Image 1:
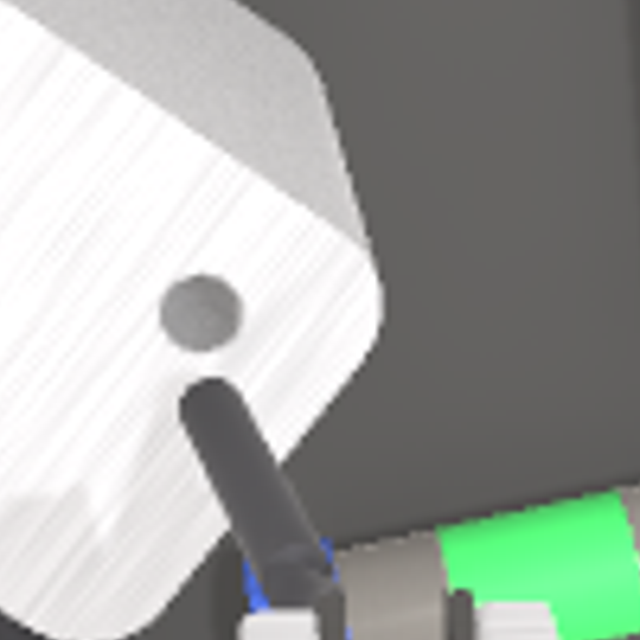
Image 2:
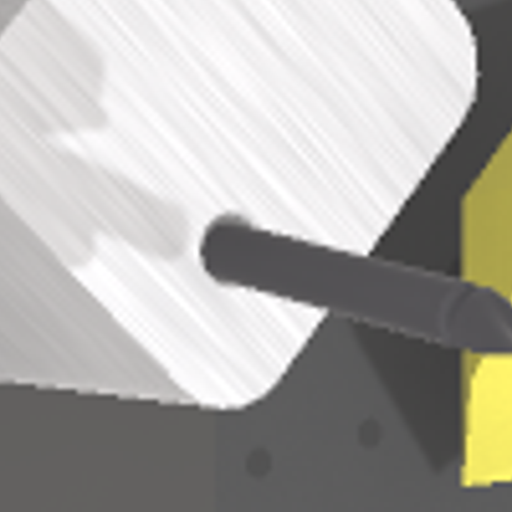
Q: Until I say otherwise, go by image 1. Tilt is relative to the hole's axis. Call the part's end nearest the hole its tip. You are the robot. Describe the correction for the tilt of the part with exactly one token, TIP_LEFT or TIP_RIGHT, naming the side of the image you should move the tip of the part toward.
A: TIP_RIGHT
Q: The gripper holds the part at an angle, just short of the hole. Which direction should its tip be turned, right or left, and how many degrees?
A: Right, 8 degrees
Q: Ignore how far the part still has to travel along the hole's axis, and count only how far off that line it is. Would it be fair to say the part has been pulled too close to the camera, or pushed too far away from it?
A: pushed
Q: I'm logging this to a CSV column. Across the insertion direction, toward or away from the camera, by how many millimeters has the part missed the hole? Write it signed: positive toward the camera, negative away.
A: -4
